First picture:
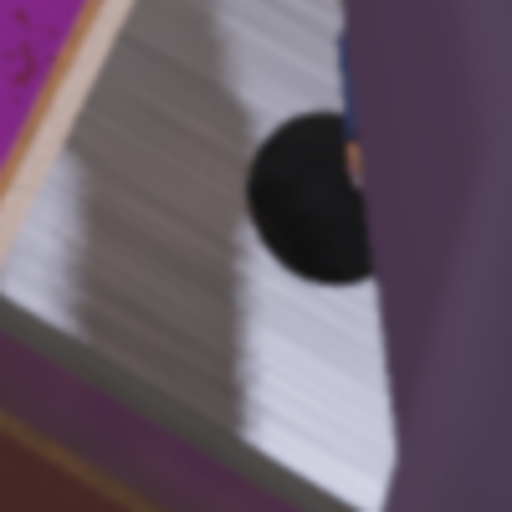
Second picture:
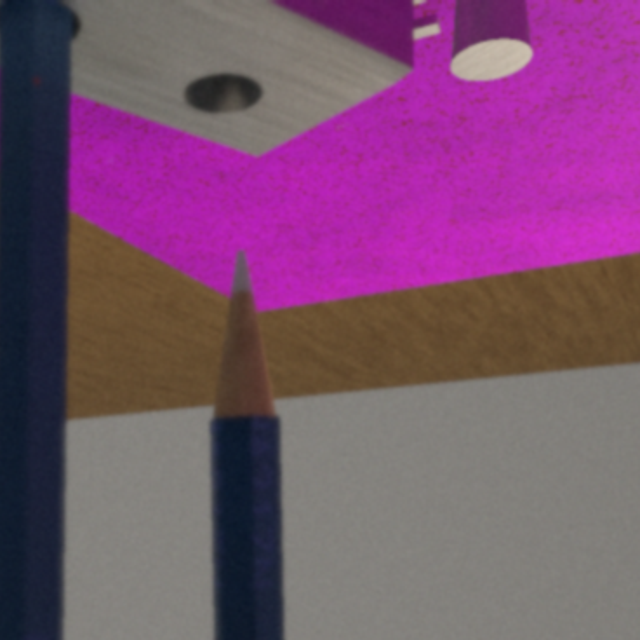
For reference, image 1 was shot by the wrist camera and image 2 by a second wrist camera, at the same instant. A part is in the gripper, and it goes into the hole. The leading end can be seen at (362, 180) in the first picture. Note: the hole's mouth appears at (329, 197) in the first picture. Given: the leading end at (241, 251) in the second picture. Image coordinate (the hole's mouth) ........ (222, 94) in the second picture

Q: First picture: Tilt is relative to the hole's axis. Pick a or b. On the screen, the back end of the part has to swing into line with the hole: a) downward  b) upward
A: a
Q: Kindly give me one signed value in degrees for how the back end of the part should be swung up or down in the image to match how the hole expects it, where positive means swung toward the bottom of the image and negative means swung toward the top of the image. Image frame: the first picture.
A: +3°
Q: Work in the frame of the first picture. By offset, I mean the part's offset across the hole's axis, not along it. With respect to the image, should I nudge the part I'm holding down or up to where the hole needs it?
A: up
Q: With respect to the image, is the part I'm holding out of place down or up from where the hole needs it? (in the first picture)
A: down
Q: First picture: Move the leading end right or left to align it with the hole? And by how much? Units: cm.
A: 0.20 cm right
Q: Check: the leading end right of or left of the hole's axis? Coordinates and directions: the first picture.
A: Left
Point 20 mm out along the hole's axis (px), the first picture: (393, 146)
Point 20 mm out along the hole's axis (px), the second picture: (222, 249)
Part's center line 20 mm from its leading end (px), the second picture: (244, 412)
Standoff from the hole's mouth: 2.08 cm
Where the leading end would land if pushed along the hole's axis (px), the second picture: (241, 87)
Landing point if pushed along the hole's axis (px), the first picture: (298, 230)
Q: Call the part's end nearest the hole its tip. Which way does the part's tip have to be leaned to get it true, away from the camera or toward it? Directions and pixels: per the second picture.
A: Away
